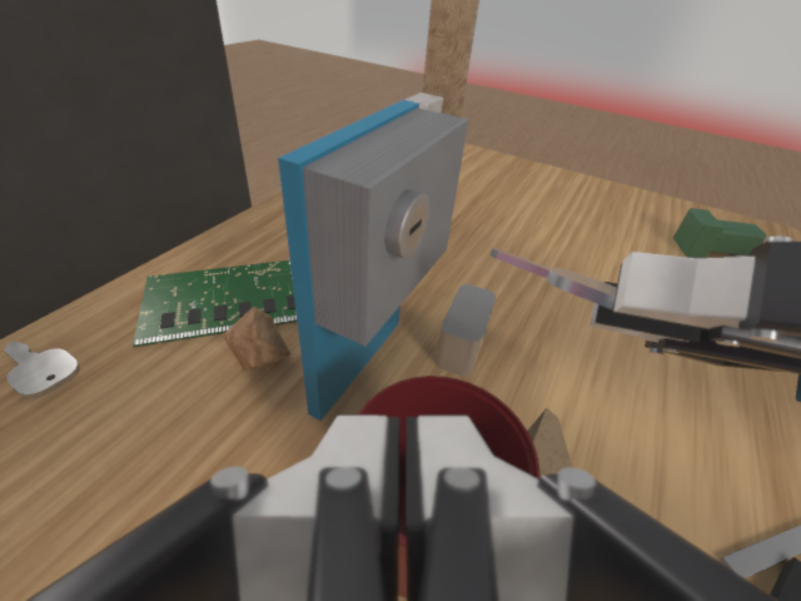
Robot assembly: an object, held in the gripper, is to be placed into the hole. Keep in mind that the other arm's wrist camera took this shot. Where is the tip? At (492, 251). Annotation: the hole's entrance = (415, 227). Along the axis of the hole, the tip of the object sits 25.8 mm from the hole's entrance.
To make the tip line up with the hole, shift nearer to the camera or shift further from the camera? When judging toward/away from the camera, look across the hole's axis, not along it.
nearer

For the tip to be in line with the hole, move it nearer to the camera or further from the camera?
nearer

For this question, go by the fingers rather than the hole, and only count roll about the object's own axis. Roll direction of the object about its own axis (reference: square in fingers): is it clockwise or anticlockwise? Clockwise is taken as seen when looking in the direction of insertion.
anticlockwise

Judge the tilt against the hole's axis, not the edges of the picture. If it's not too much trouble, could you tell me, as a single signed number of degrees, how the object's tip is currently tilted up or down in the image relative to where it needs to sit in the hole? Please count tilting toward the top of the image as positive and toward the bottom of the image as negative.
+2°

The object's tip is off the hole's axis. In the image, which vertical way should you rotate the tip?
Down

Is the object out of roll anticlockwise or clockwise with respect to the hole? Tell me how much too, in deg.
clockwise, 26 degrees

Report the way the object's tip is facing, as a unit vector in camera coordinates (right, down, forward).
[-0.84, -0.39, 0.38]

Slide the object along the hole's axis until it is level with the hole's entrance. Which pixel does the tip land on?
(421, 228)
